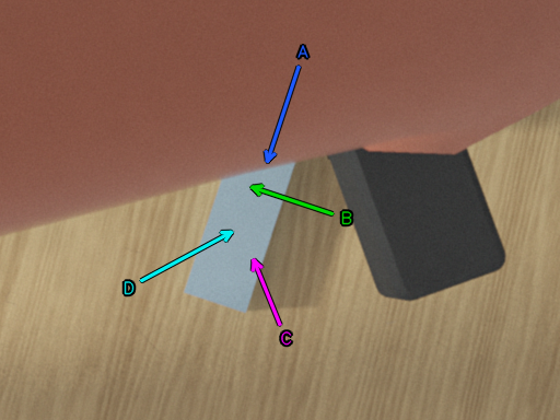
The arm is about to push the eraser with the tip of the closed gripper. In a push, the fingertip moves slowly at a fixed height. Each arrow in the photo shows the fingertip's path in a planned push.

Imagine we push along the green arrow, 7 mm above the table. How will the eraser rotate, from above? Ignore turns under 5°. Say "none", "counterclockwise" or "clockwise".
counterclockwise
